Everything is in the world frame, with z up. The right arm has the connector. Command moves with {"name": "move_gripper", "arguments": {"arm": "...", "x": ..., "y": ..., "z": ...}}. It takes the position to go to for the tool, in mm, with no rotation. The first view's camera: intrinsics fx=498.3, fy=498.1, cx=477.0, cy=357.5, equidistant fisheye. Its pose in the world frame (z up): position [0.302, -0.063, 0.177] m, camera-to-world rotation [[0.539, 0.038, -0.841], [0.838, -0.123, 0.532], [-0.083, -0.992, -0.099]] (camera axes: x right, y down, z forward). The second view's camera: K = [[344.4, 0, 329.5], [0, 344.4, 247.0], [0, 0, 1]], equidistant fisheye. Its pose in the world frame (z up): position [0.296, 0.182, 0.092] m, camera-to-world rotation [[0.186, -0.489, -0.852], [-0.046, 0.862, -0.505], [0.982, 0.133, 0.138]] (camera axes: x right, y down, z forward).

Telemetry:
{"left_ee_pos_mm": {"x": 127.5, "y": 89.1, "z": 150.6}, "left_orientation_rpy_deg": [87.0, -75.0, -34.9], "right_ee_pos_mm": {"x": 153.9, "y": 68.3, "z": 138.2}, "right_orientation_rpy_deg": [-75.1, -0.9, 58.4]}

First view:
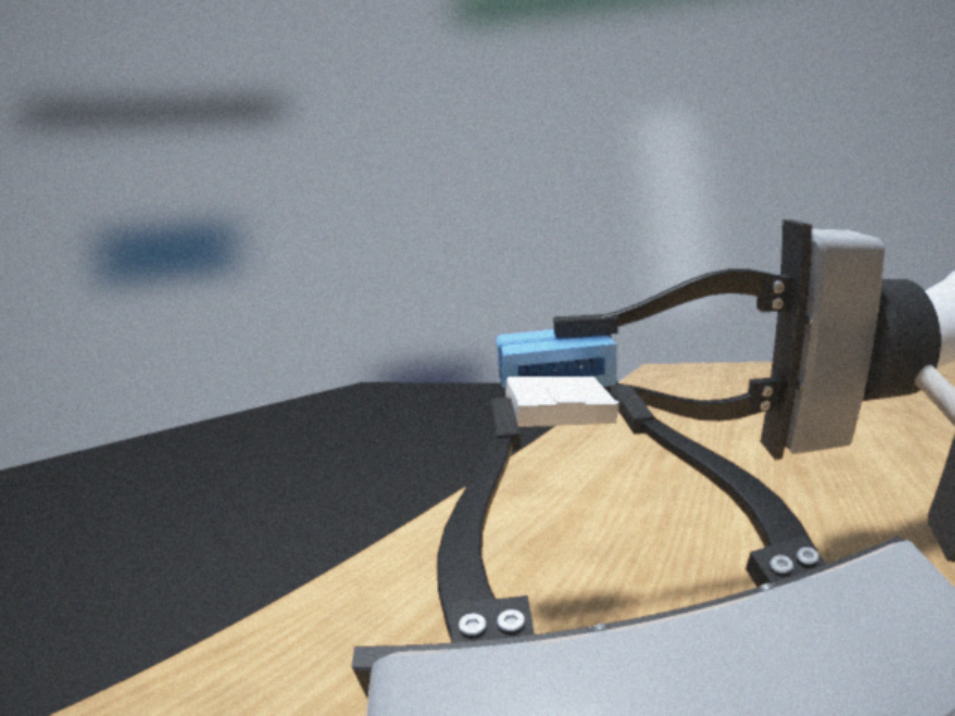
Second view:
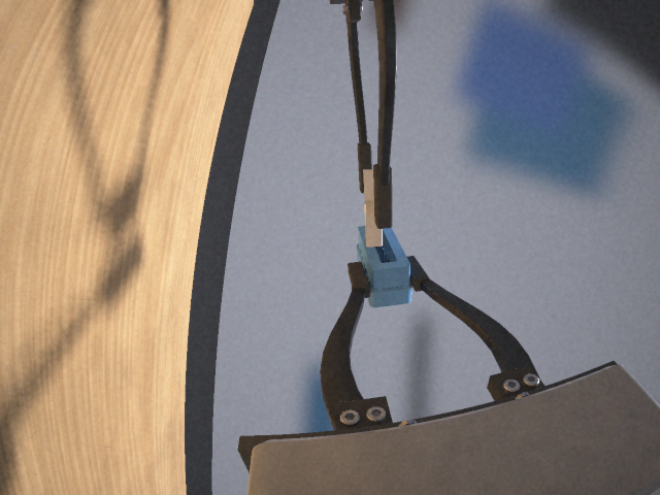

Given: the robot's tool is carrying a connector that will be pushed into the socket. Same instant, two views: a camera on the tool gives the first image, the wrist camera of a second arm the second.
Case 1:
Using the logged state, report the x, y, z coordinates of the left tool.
{"x": 127.5, "y": 89.1, "z": 150.6}
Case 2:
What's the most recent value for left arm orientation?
[87.0, -75.0, -34.9]
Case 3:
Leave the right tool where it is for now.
{"name": "move_gripper", "arguments": {"arm": "right", "x": 153.9, "y": 68.3, "z": 138.2}}
